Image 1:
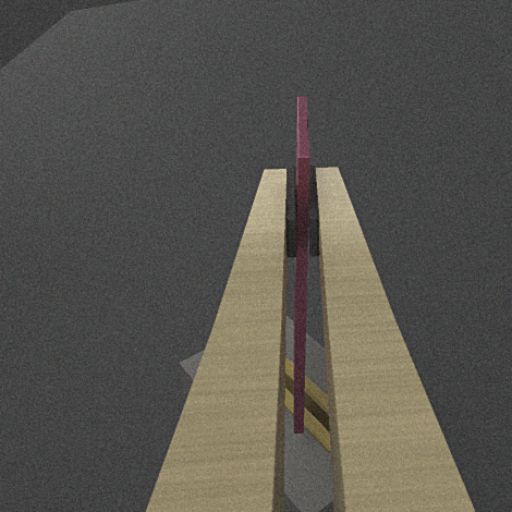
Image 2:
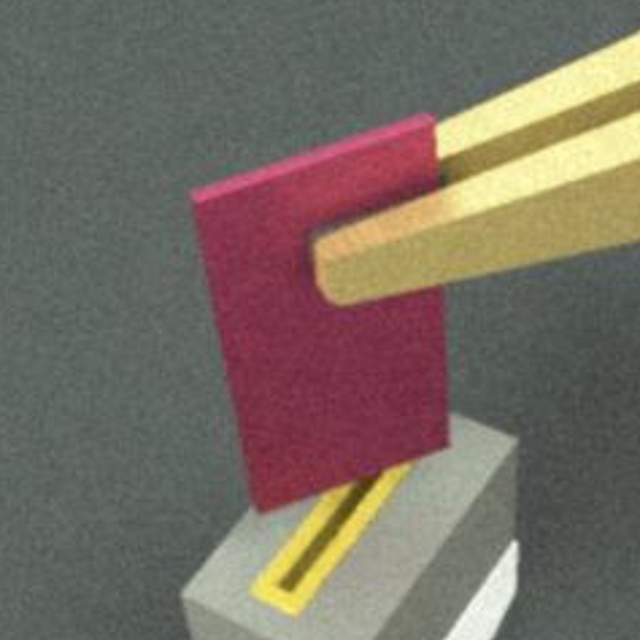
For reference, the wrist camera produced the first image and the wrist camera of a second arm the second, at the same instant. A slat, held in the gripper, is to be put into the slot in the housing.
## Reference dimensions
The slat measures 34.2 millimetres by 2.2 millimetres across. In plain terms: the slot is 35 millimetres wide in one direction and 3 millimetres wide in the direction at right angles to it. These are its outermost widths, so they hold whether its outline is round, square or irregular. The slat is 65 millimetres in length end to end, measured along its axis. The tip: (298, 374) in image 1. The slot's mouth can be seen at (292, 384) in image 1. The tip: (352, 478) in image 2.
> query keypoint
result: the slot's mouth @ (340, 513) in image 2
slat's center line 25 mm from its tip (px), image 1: (299, 286)
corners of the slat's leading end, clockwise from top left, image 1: (293, 326), (301, 326), (303, 434), (293, 434)
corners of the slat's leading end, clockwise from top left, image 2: (254, 508), (445, 439), (450, 448), (258, 517)
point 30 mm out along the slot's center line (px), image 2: (328, 393)
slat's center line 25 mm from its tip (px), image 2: (339, 370)
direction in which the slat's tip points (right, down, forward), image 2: [0.16, 0.62, 0.77]
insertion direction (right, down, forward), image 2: [0.14, 0.59, 0.79]
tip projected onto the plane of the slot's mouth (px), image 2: (354, 500)
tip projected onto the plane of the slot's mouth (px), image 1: (298, 394)

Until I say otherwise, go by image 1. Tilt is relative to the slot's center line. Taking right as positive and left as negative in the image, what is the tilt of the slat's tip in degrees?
-2°

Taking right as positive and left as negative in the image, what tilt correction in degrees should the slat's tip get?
2°

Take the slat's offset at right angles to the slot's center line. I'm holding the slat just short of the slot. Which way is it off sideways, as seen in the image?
Right.

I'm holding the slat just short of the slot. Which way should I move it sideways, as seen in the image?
Left.

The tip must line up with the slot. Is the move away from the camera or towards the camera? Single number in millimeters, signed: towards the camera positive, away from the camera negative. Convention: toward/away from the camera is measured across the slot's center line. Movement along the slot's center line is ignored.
-3.2

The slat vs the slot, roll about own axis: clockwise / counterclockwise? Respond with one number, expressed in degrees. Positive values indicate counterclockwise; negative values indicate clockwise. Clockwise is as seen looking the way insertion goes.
-36

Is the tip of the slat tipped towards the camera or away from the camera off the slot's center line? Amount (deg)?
0 deg

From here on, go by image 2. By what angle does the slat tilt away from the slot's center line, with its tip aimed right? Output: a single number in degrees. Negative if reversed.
1
